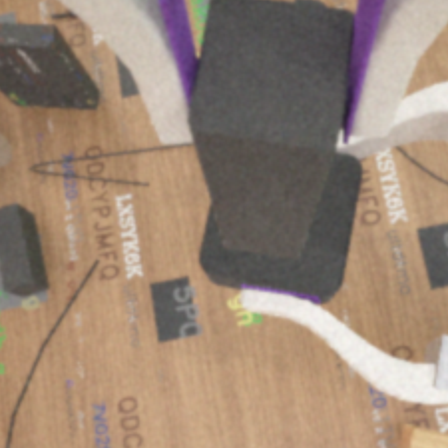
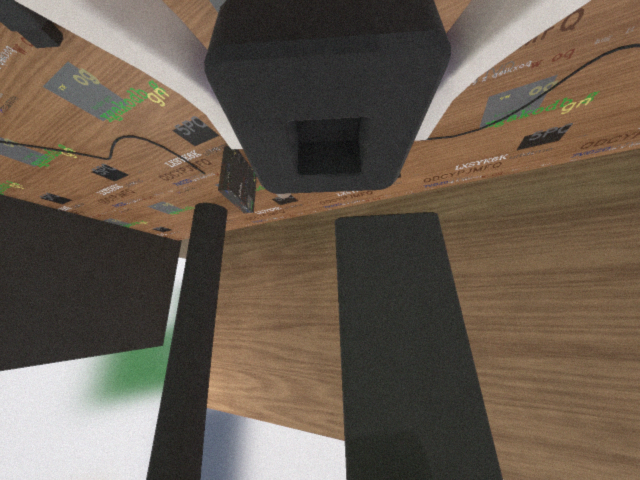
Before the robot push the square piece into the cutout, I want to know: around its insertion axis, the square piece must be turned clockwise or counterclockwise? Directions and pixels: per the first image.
Clockwise
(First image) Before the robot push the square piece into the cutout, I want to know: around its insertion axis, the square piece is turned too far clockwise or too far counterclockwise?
Too far counterclockwise
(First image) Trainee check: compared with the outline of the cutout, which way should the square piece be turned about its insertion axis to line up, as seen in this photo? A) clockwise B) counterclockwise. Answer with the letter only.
A
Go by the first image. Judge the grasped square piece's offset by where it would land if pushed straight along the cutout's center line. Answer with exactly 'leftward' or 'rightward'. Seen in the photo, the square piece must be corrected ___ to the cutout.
rightward
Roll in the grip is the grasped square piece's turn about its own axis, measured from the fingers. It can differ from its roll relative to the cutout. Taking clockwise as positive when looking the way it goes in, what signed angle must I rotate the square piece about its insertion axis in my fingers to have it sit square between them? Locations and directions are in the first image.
-9.5°
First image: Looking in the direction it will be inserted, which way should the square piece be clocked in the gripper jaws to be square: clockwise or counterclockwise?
Counterclockwise
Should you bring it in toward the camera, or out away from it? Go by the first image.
Out away from it
